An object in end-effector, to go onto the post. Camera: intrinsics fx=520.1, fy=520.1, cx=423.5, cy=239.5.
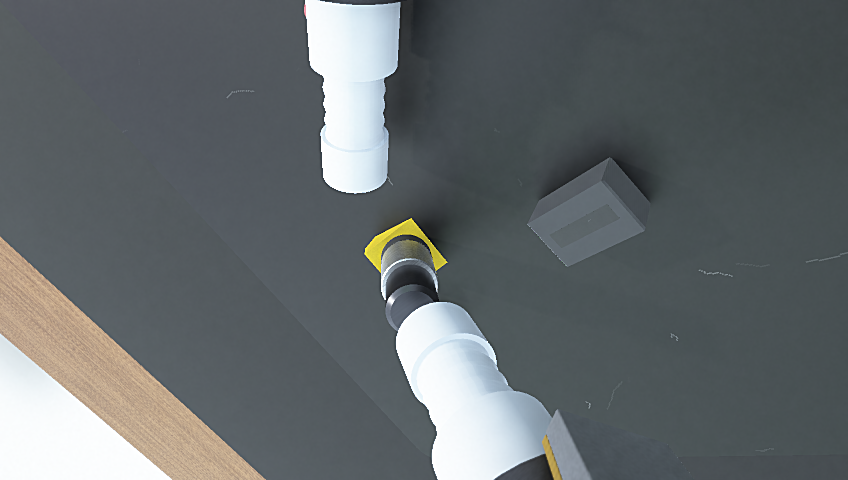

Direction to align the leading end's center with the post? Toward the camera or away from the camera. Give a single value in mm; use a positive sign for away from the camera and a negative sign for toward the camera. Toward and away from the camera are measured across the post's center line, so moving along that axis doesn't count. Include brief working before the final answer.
Leading end at (435, 337), post at (413, 312)
Gap along the axis ≈ 28.8 mm
Pushed straight on, it lands at (428, 304)
Its miss has a component of 5.0 px toward the camera
Scale that way ≈ 2.28 px/mm
Offset = 5.0 / 2.28 = 2.2 mm
Final answer: 2.2

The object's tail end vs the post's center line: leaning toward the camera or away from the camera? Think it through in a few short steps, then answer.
Leading end at (435, 337)
50 mm back along its center line: (489, 438)
If it were straight, that would be at (454, 426)
The difference has a component of 20.8 px away from the camera
At about 3.25 px/mm, that's 20.8 / 3.25 = 6.4 mm
Its tail end leans asin(6.4 / 50) = 7° that way, so its leading end points toward the camera
Final answer: away

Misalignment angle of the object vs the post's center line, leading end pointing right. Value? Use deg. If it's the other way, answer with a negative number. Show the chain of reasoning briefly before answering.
Leading end at (435, 337)
50 mm back along its center line: (489, 438)
If it were straight, that would be at (454, 426)
The difference has a component of 34.2 px right
At about 3.84 px/mm, that's 34.2 / 3.84 = 8.9 mm
Its tail end leans asin(8.9 / 50) = 10° that way, so its leading end points left
Final answer: -10
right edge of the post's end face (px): (435, 308)
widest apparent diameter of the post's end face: 46 px
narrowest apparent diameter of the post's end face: 42 px
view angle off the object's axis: 37°
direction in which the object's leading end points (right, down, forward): [-0.27, -0.36, 0.89]
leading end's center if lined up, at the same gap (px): (417, 346)
